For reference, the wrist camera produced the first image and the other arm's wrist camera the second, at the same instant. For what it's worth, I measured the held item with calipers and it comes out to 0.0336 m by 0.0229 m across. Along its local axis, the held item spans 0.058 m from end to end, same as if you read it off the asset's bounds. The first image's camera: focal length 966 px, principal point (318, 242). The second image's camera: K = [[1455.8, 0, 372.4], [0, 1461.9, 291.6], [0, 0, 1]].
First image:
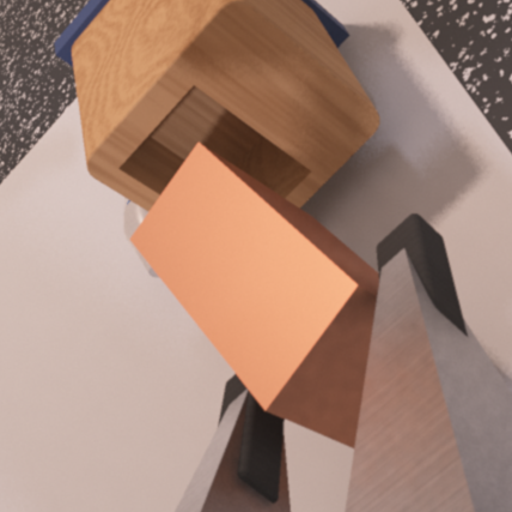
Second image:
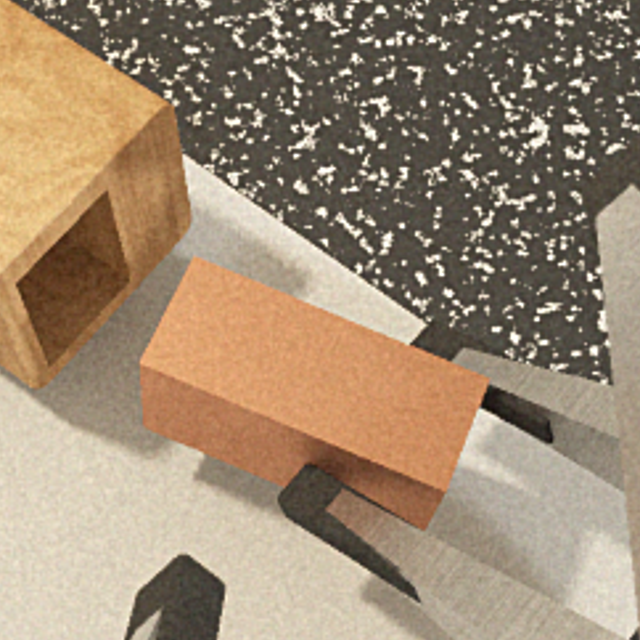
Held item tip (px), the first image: (225, 227)
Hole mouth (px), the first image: (218, 170)
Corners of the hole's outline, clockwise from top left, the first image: (193, 84), (311, 171), (239, 245), (118, 168)
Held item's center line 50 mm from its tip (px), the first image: (354, 358)
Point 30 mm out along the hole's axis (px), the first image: (244, 249)
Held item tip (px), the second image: (168, 345)
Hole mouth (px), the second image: (77, 281)
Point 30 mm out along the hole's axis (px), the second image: (197, 366)
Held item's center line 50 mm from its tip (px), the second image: (414, 448)
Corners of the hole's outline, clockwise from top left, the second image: (107, 188), (130, 280), (49, 368), (15, 283)
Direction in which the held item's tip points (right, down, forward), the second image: [-0.92, -0.38, 0.05]
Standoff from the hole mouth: 24 mm
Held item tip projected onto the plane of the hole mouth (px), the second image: (72, 278)
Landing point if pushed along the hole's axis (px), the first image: (206, 166)
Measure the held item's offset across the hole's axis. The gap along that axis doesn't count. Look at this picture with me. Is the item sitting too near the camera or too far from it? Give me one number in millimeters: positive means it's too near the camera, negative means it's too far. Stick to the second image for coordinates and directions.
+3 mm
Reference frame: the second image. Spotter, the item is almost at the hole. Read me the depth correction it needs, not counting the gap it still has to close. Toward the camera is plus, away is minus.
-3 mm
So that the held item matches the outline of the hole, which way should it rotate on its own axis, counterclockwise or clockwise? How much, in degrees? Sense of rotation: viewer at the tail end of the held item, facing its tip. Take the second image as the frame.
0 deg
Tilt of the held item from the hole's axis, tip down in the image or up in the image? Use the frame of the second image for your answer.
Down
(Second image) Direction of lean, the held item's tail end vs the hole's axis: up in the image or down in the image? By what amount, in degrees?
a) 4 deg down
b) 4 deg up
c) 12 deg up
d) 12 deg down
c
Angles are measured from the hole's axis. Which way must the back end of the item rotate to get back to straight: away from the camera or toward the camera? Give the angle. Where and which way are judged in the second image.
Toward the camera, 11°
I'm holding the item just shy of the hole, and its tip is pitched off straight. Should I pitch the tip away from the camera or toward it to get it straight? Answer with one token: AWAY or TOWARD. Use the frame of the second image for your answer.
AWAY
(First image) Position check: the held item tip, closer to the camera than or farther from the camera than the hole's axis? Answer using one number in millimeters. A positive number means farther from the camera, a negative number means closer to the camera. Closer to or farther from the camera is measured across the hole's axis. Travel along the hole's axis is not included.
-2
